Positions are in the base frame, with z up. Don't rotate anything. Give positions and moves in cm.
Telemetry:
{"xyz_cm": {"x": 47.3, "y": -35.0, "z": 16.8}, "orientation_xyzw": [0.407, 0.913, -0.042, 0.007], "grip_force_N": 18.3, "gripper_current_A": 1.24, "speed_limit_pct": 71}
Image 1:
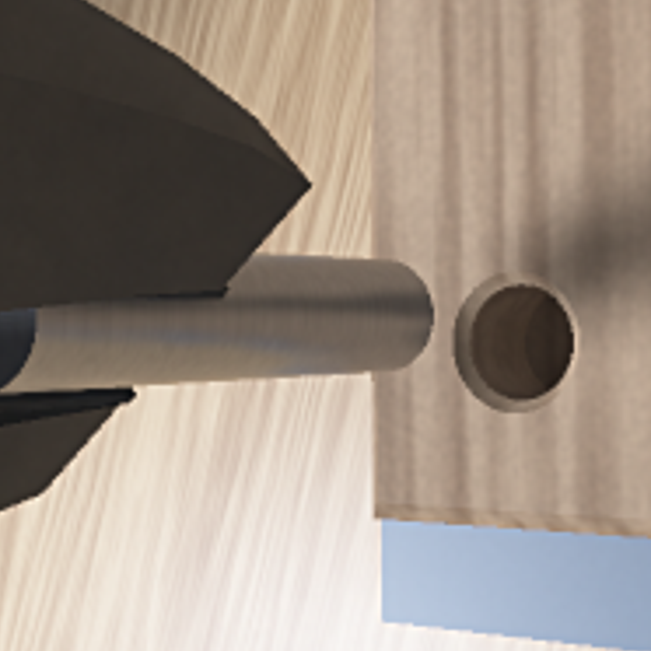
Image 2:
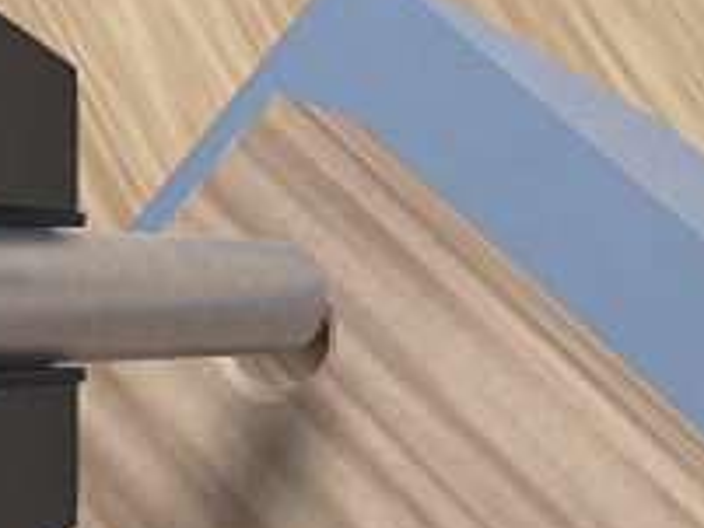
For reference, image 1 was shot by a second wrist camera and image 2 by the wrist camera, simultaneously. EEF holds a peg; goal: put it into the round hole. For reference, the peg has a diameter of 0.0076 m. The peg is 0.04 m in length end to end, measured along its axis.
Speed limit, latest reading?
71%

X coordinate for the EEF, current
47.3

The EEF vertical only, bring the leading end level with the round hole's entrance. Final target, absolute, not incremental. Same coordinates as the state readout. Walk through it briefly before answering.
Now at {"x": 47.3, "y": -35.0, "z": 16.8}
Move by {"x": 0.0, "y": 0.0, "z": -0.9}
x: 47.3 + 0.0 = 47.3
y: -35.0 + 0.0 = -35.0
z: 16.8 - 0.9 = 15.9
=> {"x": 47.3, "y": -35.0, "z": 15.9}

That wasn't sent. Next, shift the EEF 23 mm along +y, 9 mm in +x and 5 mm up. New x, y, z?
{"x": 48.2, "y": -32.7, "z": 17.3}
